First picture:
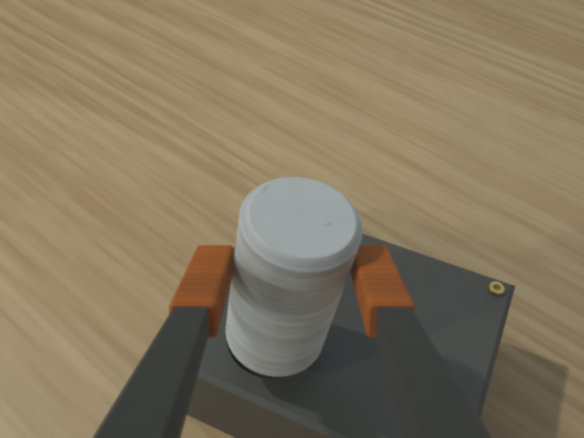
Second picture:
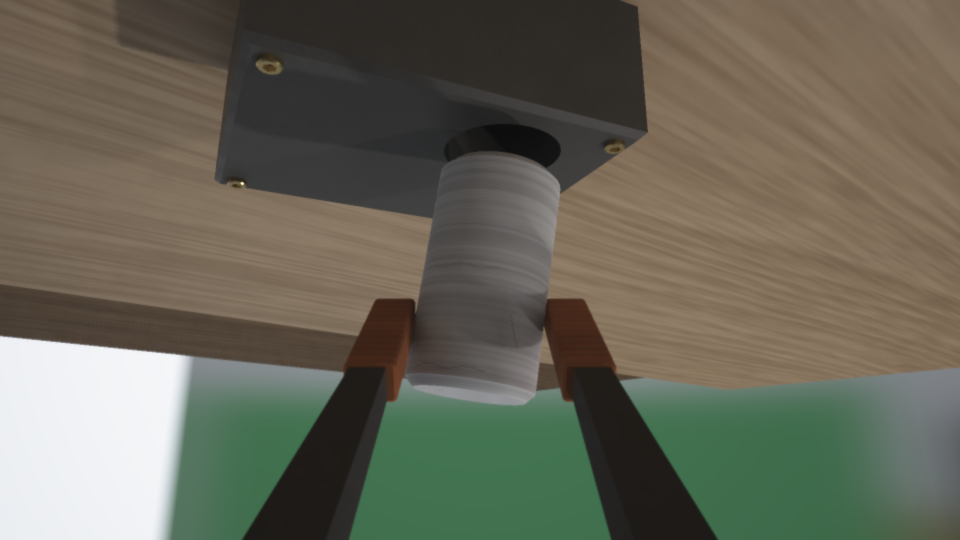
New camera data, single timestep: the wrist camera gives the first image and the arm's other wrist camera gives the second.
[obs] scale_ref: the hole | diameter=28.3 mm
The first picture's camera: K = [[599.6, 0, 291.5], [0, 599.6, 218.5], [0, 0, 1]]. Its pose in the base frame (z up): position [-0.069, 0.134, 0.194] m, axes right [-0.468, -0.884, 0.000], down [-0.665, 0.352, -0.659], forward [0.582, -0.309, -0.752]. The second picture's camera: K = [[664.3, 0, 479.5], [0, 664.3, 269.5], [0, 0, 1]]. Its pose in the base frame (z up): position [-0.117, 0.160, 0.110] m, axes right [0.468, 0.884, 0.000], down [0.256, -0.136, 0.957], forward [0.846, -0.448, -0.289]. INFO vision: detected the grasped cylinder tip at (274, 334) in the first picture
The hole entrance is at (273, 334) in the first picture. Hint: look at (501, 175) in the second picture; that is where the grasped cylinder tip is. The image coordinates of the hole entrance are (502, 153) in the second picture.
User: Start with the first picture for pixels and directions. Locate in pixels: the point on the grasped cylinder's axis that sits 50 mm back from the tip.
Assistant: (302, 218)
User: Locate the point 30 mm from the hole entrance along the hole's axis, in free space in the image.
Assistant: (271, 275)
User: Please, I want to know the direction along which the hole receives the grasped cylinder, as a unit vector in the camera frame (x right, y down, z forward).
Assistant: [0.00, 0.66, 0.75]
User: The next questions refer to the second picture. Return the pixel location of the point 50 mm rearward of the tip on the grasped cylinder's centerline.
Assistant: (469, 390)
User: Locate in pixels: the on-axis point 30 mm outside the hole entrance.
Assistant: (503, 271)
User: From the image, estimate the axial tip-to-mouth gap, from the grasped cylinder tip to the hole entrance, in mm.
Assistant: 8 mm
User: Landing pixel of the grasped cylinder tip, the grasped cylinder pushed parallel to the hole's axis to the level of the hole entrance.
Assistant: (501, 144)
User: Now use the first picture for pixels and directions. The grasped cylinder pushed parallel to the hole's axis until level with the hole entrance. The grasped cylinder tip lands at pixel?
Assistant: (275, 348)
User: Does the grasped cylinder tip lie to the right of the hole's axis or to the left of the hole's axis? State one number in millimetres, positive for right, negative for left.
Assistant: 0
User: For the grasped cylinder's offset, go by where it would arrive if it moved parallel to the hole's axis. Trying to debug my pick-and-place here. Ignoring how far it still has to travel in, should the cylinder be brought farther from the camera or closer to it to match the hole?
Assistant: Farther
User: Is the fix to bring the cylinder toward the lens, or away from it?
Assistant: Away from the lens, 5 mm.
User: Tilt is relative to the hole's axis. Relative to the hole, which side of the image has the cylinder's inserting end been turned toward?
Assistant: Left
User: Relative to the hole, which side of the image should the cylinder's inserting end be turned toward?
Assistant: Right
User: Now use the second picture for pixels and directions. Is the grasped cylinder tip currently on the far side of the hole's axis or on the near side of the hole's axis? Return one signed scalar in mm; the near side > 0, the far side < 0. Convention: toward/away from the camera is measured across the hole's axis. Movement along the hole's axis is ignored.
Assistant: 5
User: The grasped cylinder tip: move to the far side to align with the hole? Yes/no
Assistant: Yes
